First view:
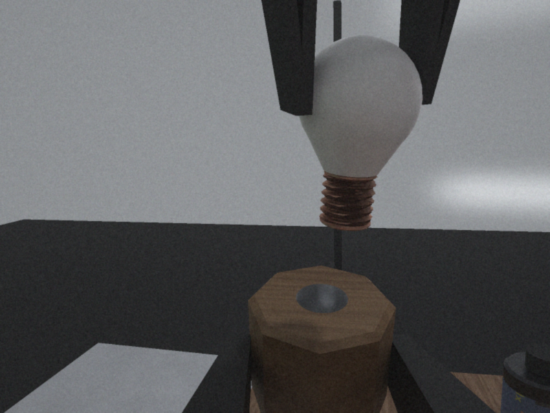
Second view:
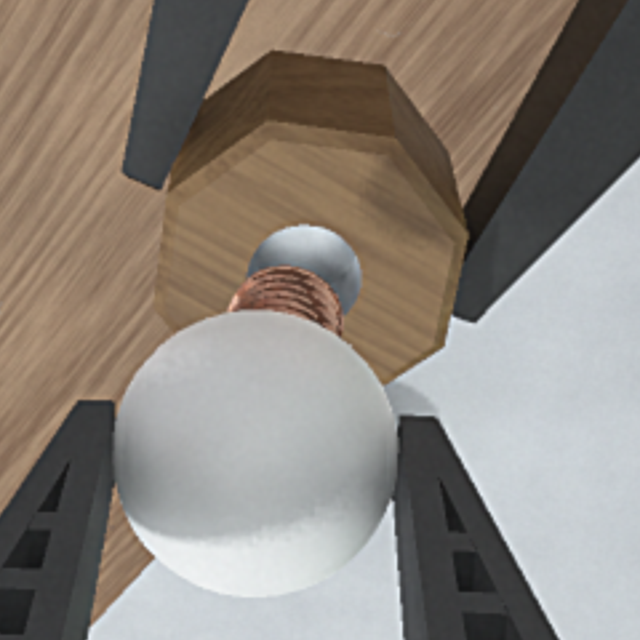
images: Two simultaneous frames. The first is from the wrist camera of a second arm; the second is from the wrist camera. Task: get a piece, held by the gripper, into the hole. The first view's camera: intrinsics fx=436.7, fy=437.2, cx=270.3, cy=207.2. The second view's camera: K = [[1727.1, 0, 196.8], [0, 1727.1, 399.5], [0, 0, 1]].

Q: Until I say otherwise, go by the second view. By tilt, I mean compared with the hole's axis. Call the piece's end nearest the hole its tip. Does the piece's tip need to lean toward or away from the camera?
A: It needs to lean away from the camera.

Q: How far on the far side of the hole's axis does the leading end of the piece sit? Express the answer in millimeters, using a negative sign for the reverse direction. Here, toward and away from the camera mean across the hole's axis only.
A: -6.9

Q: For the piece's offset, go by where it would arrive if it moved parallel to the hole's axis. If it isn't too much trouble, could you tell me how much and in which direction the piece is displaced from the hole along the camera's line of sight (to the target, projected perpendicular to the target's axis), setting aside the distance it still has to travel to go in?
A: 6.9 mm toward the camera

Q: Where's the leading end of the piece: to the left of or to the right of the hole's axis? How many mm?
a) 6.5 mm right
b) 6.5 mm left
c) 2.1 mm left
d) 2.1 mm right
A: c

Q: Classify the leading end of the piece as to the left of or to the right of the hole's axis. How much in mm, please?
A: left, 2.1 mm
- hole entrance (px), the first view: [321, 297]
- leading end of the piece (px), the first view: [344, 222]
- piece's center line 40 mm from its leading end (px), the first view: [361, 64]
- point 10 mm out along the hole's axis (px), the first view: [322, 268]
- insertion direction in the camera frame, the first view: [0.02, 0.93, 0.37]
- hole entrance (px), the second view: [304, 279]
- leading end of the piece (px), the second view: [287, 315]
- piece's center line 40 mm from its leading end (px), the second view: [244, 497]
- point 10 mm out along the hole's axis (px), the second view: [304, 309]
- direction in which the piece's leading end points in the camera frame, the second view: [0.15, -0.50, 0.85]
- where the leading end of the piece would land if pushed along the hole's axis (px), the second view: [288, 231]
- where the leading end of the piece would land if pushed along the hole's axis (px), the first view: [340, 308]
